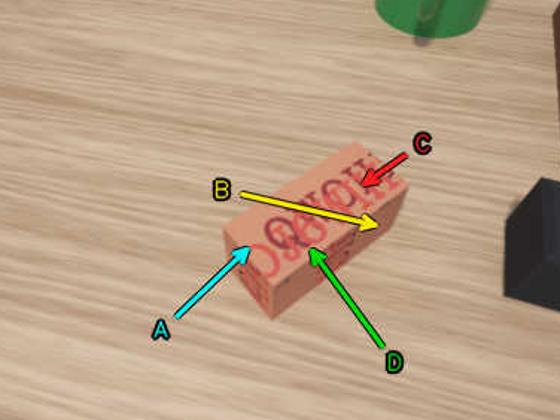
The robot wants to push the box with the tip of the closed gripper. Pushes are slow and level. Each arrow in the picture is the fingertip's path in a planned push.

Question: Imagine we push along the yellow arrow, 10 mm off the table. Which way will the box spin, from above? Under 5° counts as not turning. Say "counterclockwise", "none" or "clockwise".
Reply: clockwise
